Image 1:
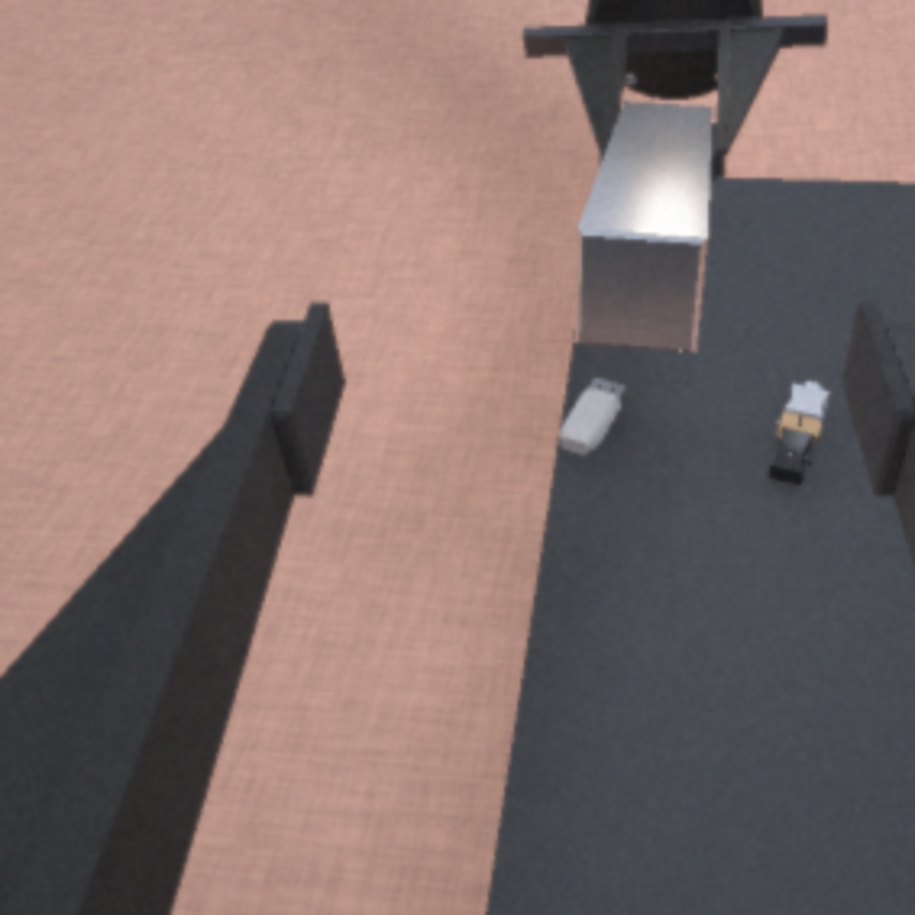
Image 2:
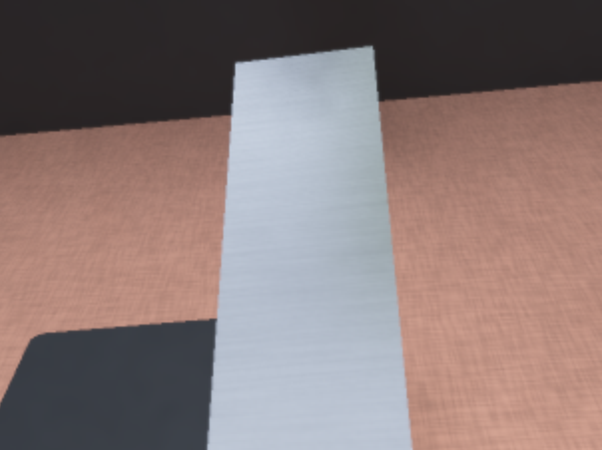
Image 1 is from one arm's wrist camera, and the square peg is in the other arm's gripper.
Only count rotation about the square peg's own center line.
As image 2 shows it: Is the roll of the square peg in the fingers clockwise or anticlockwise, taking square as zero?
Anticlockwise
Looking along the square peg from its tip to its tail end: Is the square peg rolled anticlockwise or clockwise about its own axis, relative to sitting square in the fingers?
Clockwise
